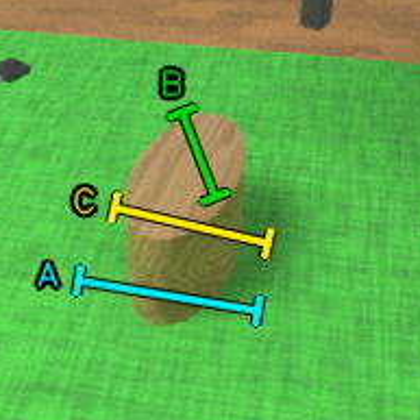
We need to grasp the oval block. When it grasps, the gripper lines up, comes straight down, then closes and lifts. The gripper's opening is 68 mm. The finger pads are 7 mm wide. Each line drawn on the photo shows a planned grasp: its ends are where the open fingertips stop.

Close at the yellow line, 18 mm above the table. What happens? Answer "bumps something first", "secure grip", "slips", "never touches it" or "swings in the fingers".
secure grip
